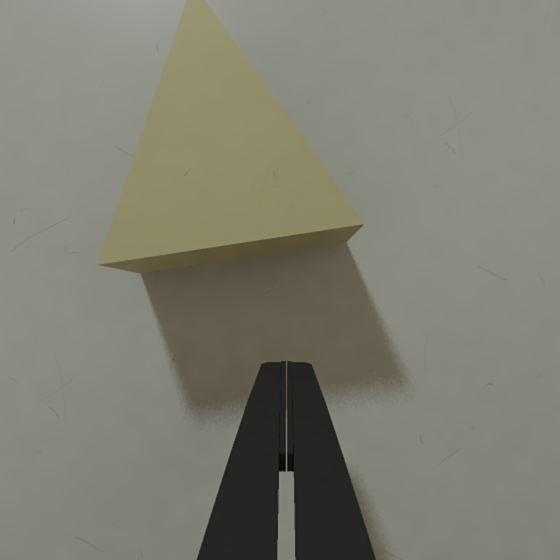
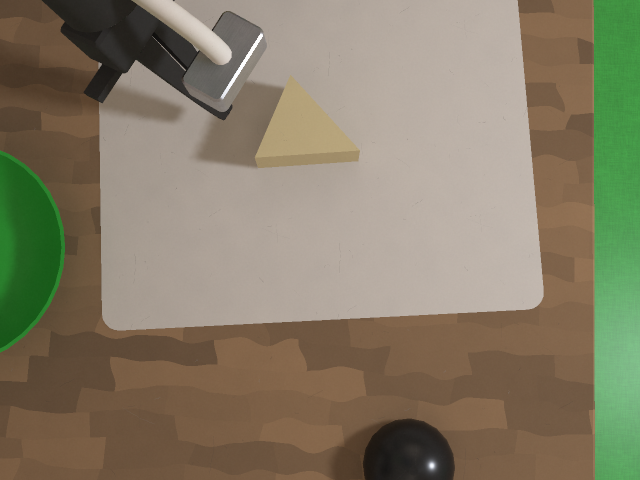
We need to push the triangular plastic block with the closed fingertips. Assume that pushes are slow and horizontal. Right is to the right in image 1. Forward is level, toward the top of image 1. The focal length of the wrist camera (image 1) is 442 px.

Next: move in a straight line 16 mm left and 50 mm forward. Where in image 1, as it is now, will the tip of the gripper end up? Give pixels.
(232, 196)

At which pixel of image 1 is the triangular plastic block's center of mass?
(226, 174)

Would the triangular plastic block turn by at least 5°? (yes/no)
no
